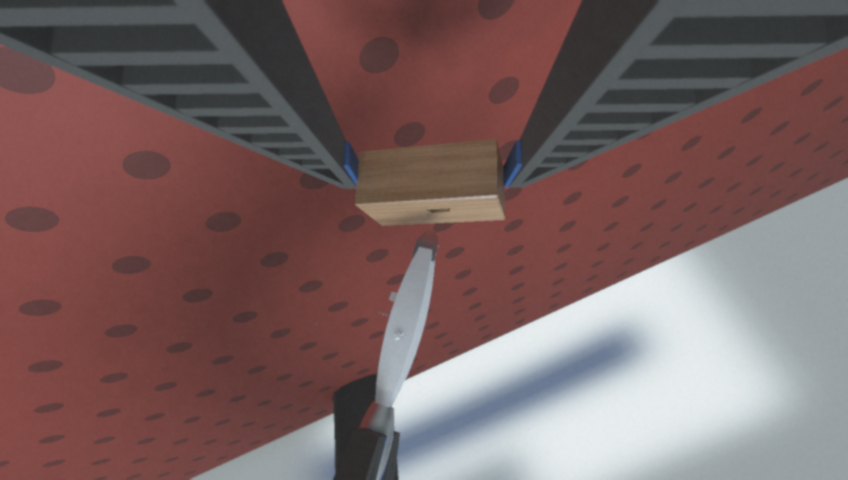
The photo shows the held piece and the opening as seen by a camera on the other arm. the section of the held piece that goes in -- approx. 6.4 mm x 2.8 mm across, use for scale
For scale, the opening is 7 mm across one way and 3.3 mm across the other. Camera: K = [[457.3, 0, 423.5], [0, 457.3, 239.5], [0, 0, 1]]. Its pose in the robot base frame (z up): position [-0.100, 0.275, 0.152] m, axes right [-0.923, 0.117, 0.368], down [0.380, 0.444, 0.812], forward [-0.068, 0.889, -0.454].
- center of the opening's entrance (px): (439, 210)
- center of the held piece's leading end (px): (432, 231)
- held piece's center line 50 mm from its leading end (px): (380, 417)
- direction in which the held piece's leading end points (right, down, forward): [0.27, -0.95, 0.18]
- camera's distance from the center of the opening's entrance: 12.8 cm
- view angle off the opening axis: 72°
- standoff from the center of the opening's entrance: 6.4 mm
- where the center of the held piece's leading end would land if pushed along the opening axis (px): (432, 209)
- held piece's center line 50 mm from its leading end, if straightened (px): (427, 426)
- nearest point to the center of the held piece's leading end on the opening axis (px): (438, 232)
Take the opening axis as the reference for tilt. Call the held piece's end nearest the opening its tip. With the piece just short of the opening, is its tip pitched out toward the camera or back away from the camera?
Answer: Out toward the camera
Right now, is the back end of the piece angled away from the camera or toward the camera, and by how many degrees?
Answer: Away from the camera, 3 degrees
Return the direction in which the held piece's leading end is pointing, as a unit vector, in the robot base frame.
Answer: [-0.62, -0.23, -0.75]
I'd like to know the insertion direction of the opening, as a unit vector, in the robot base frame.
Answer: [-0.41, -0.21, -0.89]
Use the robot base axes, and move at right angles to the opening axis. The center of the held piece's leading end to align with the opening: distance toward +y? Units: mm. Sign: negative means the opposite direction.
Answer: +1.2
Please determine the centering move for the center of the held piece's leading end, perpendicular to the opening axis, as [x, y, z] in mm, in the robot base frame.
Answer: [-1.7, 1.2, 0.5]
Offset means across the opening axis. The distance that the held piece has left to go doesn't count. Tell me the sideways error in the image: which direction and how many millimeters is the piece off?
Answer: Left, 1.8 mm
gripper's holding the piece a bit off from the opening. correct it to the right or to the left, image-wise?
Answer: to the right
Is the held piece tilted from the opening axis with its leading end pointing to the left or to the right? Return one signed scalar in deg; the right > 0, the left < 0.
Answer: +14
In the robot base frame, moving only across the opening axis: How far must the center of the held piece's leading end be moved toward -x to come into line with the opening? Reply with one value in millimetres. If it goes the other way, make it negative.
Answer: +1.7
